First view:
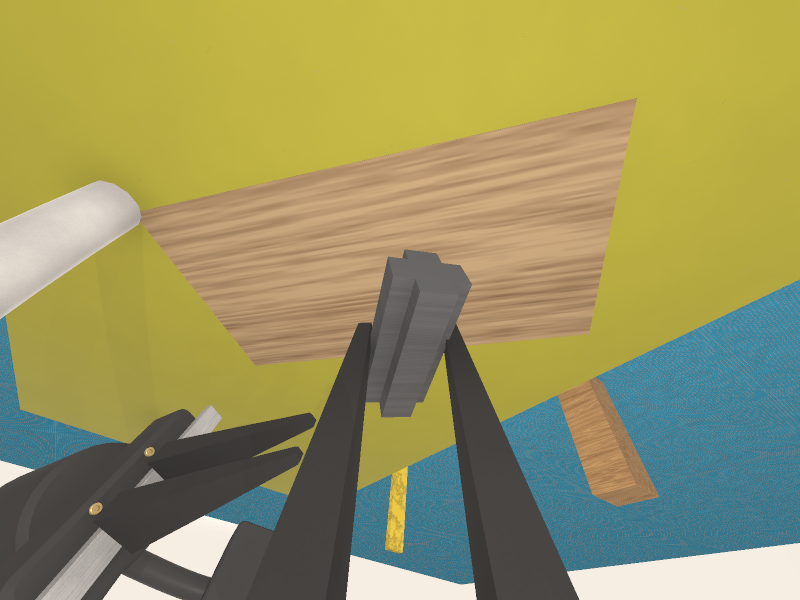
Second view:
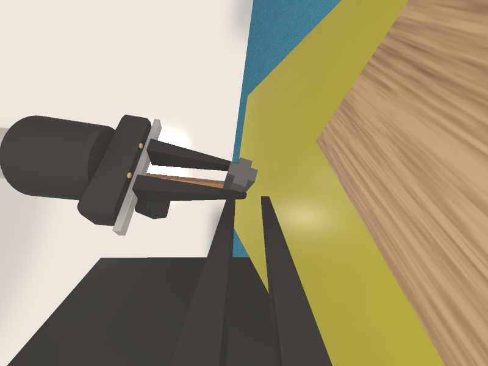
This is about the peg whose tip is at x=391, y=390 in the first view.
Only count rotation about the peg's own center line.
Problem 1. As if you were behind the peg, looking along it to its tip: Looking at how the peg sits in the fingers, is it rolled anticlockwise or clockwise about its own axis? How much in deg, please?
10° anticlockwise

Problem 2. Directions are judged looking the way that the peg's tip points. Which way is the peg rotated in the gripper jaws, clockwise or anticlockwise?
Anticlockwise
